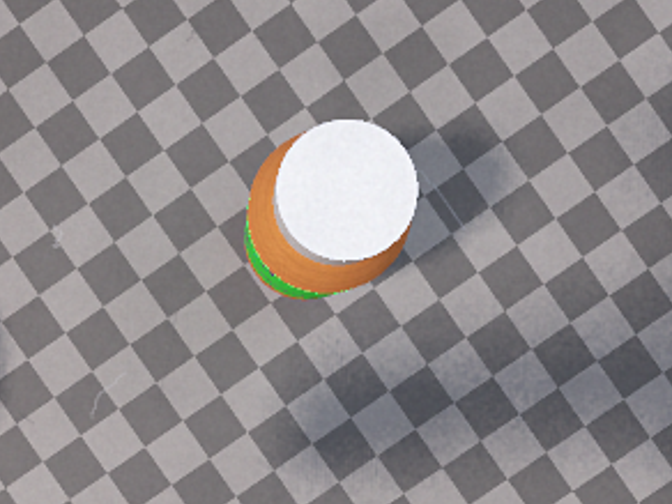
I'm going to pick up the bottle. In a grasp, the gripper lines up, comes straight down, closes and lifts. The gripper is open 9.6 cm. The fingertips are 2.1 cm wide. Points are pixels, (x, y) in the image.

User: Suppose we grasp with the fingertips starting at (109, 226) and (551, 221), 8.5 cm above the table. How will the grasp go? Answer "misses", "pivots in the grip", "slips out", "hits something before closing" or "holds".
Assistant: holds
